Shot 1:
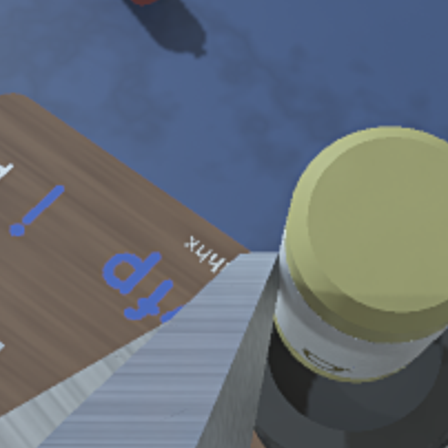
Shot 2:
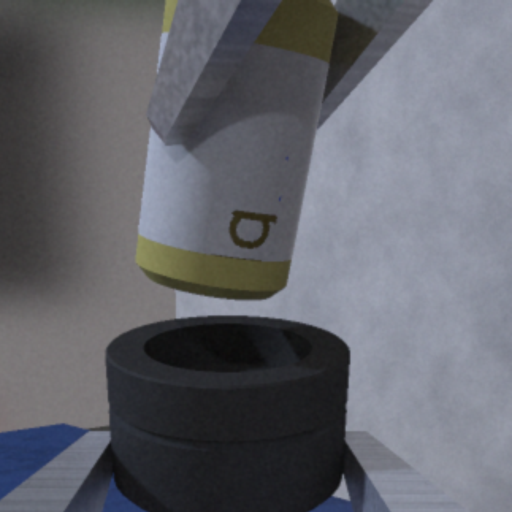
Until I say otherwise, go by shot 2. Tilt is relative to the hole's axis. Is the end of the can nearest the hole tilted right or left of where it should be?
left
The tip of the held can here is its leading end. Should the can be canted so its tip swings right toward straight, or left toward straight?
Right
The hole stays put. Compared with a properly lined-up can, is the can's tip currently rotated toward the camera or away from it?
The tip is rotated 2° toward the camera.
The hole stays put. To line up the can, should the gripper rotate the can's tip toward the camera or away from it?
Rotate the tip 2° away from the camera.
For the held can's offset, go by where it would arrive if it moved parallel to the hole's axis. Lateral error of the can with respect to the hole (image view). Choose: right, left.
Left
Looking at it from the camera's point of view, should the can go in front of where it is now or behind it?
front
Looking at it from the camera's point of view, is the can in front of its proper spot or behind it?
behind
